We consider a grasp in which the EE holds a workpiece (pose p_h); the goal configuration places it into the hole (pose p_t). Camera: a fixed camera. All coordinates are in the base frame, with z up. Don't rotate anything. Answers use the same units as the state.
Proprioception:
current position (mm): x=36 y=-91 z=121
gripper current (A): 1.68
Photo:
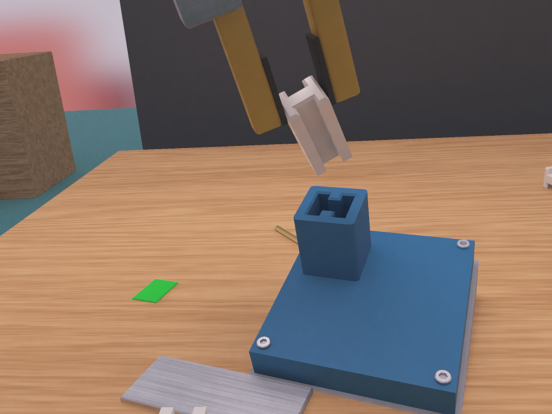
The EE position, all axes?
x=36 y=-91 z=121
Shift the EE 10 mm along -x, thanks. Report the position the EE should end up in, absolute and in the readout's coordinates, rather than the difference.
x=26 y=-91 z=121
